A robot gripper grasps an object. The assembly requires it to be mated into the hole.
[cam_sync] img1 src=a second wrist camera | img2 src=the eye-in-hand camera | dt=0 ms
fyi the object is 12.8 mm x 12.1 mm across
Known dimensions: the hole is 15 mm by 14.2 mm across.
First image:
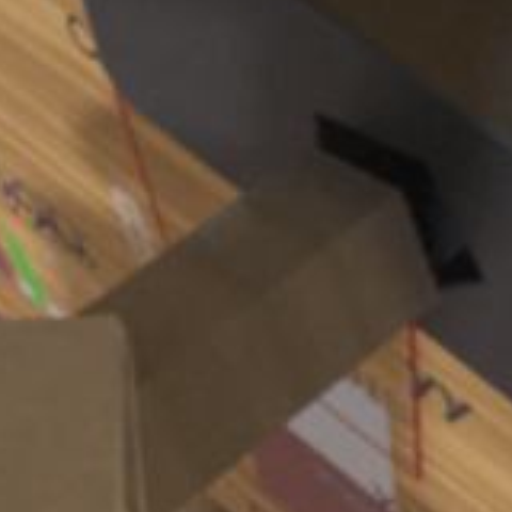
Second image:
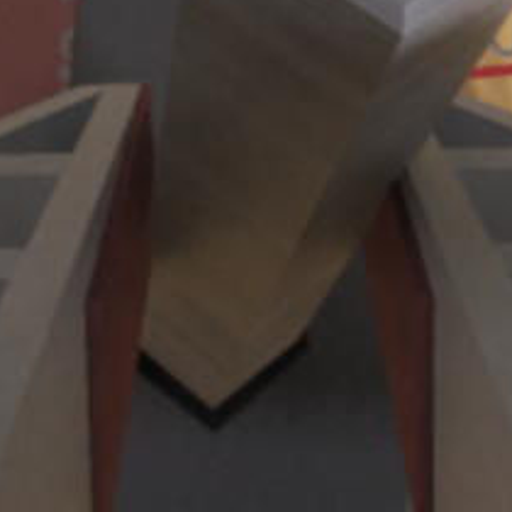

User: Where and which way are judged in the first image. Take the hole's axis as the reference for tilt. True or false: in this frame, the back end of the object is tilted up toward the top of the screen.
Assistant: True

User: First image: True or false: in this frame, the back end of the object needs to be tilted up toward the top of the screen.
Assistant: False

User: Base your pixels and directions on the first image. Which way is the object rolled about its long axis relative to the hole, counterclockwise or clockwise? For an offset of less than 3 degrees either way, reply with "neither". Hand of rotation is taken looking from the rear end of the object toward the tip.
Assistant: neither

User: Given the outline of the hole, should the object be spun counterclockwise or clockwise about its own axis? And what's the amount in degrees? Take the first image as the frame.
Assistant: 0.9 degrees counterclockwise

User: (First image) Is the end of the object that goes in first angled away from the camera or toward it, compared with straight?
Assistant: away

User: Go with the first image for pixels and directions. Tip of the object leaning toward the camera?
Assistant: No
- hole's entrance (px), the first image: (391, 211)
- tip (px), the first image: (371, 231)
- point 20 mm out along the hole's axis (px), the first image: (174, 419)
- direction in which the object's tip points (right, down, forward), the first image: [0.72, -0.60, 0.34]
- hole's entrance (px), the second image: (212, 314)
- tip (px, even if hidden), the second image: (212, 311)
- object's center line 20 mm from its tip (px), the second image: (243, 229)
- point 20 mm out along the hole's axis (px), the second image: (200, 252)
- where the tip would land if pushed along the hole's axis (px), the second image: (213, 316)
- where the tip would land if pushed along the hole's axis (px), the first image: (392, 211)

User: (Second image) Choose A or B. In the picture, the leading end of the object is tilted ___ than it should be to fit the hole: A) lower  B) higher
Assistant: A

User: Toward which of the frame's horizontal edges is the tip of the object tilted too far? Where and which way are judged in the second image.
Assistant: Toward the bottom edge
